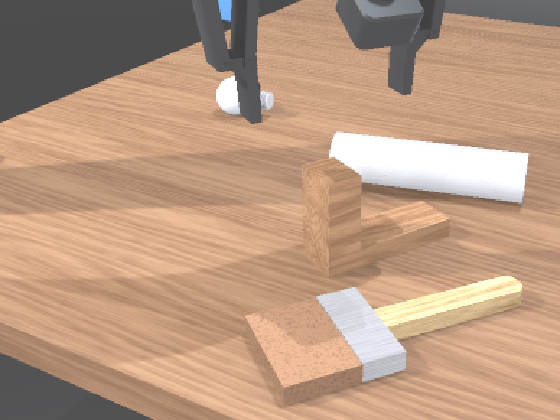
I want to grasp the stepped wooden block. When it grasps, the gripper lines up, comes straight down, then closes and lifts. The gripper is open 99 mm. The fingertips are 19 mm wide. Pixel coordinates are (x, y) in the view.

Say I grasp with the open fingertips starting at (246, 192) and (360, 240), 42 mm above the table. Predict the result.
A finger catches its edge, and pushes it aside.
